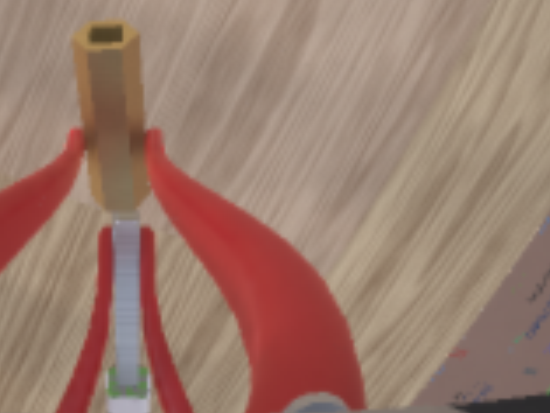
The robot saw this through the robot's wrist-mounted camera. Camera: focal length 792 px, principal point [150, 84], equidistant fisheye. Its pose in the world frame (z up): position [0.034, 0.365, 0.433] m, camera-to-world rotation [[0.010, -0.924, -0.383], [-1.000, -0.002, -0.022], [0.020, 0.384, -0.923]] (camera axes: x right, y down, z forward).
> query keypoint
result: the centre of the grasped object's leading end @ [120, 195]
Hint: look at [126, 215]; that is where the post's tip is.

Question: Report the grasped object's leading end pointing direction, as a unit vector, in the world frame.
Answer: [-0.98, -0.06, -0.19]
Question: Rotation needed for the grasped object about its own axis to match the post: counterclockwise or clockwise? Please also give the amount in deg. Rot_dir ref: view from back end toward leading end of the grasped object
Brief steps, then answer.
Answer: Across its leading end, its midline runs from [93, 196] to [148, 193]
Matched to the post, that would run from [93, 196] to [148, 193]
So it's rolled about 0°
Final answer: 0°
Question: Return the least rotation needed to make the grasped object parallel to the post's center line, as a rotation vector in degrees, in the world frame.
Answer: [1, 0, -4]
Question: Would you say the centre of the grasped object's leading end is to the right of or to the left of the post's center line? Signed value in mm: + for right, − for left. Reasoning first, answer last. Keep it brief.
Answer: Leading end at [120, 195], post at [126, 215]
Gap along the axis ≈ 6.1 mm
Pushed straight on, it lands at [120, 214]
Its miss has a component of 5.4 px left
Scale that way ≈ 4.33 px/mm
Offset = 5.4 / 4.33 = 1.2 mm
Final answer: -1.2
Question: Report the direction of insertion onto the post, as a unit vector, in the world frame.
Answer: [-0.98, 0.00, -0.19]
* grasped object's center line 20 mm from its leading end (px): [113, 124]
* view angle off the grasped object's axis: 49°
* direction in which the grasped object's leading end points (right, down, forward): [0.05, 0.83, 0.55]
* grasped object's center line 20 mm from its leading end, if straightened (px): [119, 124]
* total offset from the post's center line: 1.3 mm
